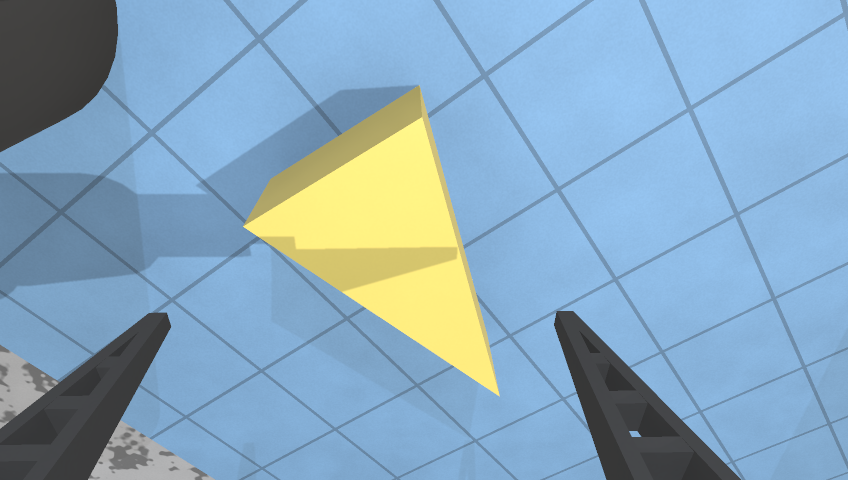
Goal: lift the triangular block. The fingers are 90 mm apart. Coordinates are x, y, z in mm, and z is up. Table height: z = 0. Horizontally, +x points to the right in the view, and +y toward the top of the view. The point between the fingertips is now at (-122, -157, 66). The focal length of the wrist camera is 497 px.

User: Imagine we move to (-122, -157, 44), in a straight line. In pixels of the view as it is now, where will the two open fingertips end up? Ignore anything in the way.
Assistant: (203, 266) and (534, 265)

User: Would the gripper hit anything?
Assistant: No

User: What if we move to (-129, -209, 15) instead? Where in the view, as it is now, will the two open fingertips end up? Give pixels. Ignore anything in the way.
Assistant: (243, 338) and (484, 336)

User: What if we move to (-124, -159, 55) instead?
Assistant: (182, 295) and (535, 294)

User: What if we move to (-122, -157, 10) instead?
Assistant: (239, 208) and (512, 209)

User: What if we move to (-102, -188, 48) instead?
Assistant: (292, 358) and (593, 356)
